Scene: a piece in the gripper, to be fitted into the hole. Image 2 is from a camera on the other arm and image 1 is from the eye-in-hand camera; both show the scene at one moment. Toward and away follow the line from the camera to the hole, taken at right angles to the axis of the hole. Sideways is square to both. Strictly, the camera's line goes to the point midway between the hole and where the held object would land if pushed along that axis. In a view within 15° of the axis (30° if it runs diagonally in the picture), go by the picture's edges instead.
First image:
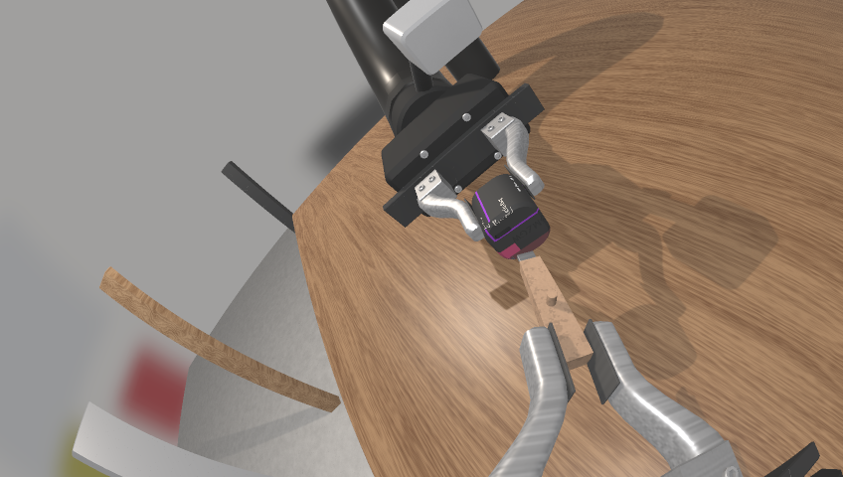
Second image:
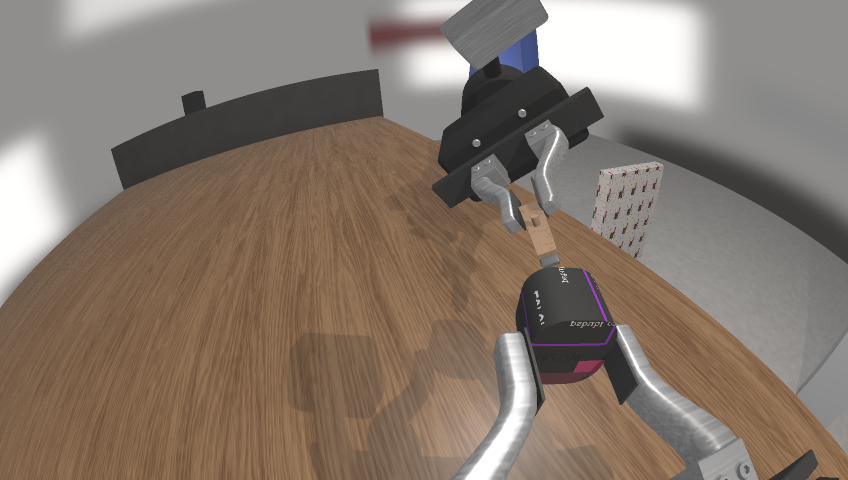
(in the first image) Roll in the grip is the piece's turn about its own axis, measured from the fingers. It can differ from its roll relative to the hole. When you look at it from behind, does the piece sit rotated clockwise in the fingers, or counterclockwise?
counterclockwise
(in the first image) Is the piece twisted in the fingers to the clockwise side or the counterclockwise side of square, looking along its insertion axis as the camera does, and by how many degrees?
the counterclockwise side, 12 degrees
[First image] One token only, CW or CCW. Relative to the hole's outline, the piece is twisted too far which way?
CW
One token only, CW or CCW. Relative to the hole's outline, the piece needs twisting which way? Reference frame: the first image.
CCW
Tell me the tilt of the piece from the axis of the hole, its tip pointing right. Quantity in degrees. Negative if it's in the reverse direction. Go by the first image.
0
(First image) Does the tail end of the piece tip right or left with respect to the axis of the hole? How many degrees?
0 deg
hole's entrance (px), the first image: (503, 232)
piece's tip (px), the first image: (525, 254)
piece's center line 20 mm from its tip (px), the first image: (545, 297)
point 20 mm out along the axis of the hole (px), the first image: (520, 270)
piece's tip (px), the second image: (551, 265)
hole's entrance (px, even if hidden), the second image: (572, 285)
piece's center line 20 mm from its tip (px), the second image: (541, 236)
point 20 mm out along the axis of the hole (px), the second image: (558, 250)
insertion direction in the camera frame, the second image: [-0.13, 0.51, -0.85]
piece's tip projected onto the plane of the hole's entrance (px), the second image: (560, 290)
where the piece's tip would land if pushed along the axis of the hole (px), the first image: (513, 230)
